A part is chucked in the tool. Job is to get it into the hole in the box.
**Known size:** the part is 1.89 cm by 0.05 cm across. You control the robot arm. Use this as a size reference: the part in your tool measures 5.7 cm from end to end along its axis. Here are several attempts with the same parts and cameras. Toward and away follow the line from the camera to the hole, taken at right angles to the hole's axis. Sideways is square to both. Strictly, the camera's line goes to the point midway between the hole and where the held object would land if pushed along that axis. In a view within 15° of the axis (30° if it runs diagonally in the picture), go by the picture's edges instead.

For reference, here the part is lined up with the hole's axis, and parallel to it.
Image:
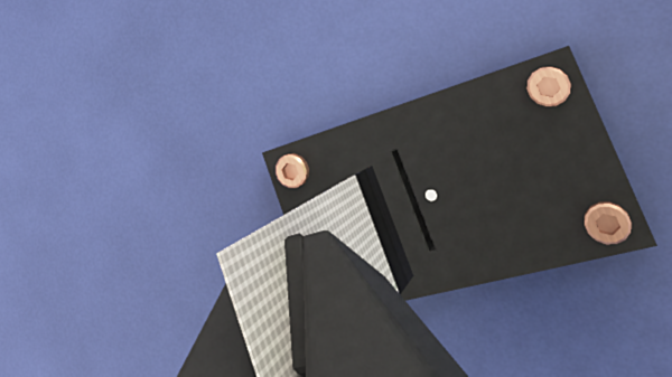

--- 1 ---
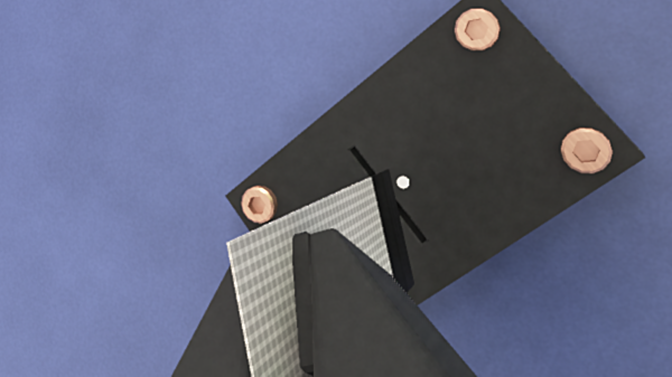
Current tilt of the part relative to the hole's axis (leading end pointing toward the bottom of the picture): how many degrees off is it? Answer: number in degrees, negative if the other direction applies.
2
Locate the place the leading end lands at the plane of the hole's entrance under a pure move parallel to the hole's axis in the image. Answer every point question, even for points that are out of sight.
(406, 220)

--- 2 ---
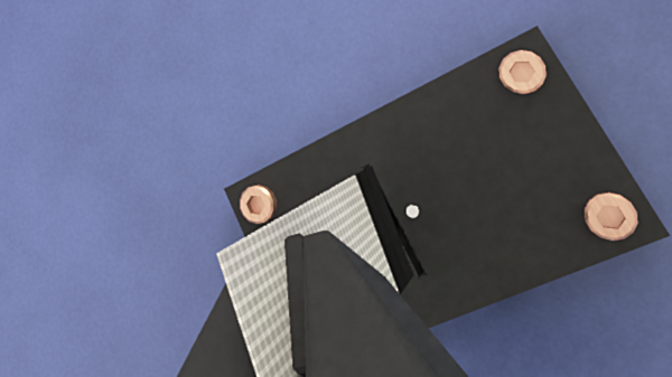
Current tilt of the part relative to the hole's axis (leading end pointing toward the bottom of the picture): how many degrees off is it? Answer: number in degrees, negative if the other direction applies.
-5
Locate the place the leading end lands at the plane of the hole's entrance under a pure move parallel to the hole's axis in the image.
(392, 219)

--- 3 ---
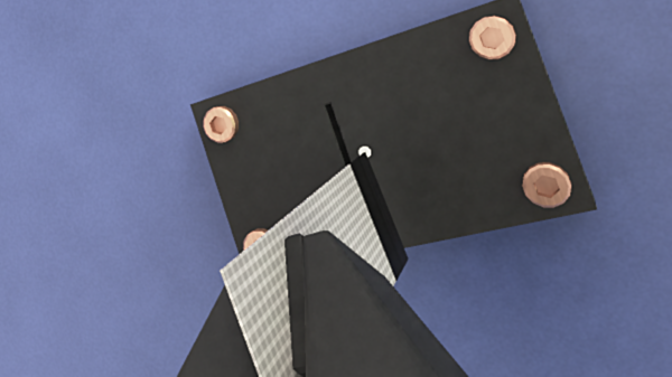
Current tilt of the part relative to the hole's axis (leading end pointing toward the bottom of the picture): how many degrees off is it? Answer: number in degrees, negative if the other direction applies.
0
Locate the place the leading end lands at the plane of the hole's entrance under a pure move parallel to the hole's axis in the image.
(389, 200)

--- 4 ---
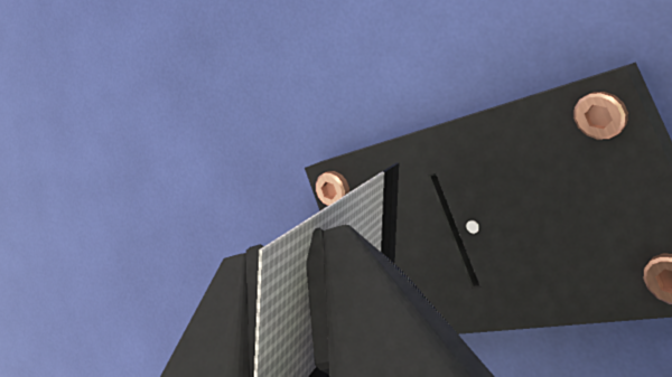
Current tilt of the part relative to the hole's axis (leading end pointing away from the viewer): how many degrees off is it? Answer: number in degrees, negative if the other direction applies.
16
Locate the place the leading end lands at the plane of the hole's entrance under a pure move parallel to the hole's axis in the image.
(424, 202)
